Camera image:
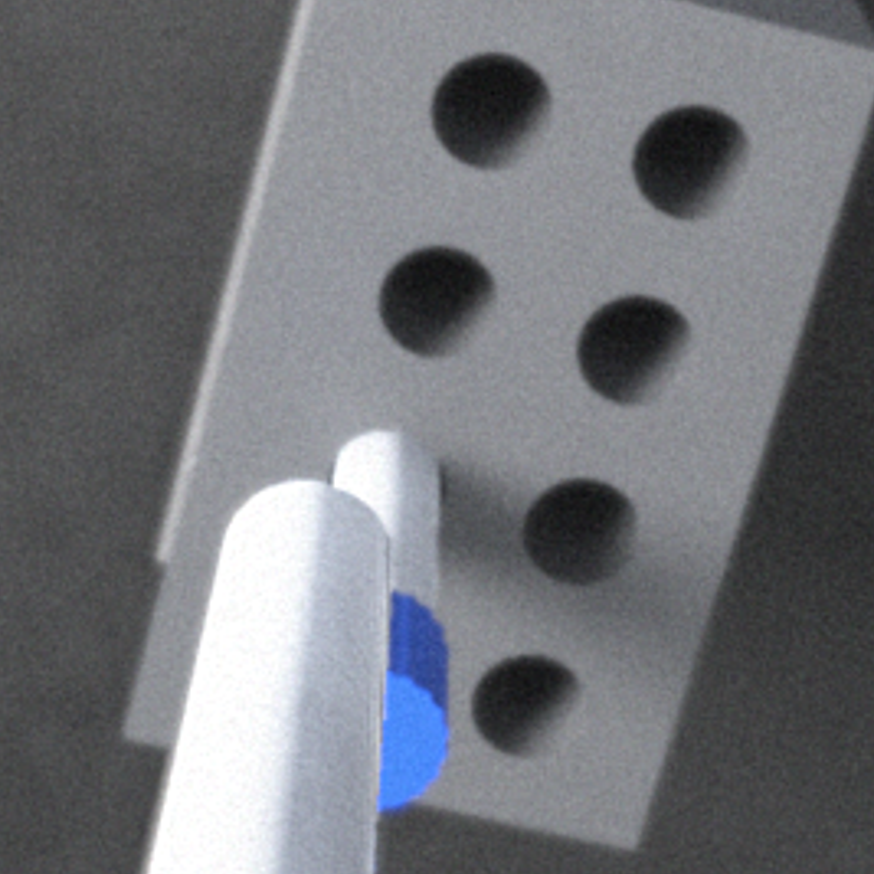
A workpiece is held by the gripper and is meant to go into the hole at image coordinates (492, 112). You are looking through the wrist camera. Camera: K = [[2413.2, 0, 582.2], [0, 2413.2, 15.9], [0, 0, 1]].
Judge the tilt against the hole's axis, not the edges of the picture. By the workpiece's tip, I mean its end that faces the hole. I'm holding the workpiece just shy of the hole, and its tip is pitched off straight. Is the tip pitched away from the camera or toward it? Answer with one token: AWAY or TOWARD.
AWAY

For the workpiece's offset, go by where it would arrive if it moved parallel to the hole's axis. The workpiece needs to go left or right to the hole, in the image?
Right

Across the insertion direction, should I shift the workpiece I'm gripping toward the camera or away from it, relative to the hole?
I should shift it toward the camera.

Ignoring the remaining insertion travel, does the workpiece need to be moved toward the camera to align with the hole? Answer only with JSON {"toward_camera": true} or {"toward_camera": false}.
{"toward_camera": true}

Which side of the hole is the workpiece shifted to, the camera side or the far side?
The far side, 3.0 mm.
